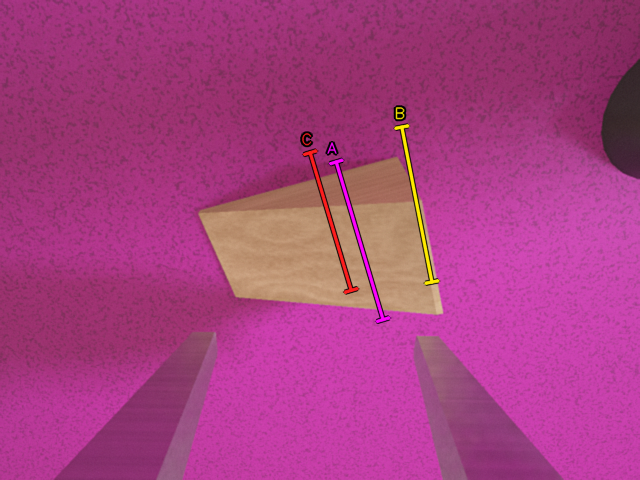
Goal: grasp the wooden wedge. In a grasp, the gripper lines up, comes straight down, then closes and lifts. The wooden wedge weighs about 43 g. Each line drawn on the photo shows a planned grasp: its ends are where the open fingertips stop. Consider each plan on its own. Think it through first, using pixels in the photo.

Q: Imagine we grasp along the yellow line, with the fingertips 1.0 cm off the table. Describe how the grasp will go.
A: Open fingertips: (401, 127) and (431, 282)
Way in: clear.
The fingers overlap it by 3.3 cm from their tips.
Width at the pads: 3.9 cm
Once gripped, the pads press on it head-on.
Weight: about 43 g
Center of mass: (339, 240), 2.7 cm horizontally from the middle of where it's gripped
The pads can hold that.
Answer: It's held firmly, and lifts cleanly.

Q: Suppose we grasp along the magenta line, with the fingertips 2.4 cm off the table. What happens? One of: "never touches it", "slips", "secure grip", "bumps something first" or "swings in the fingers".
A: Open fingertips: (336, 161) and (383, 319)
Way in: clear.
The fingers overlap it by 1.1 cm from their tips.
Width at the pads: 3.9 cm
Once gripped, the pads press on it head-on.
Weight: about 43 g
Center of mass: (339, 240), 0.8 cm horizontally from the middle of where it's gripped
The pads can hold that.
Answer: secure grip
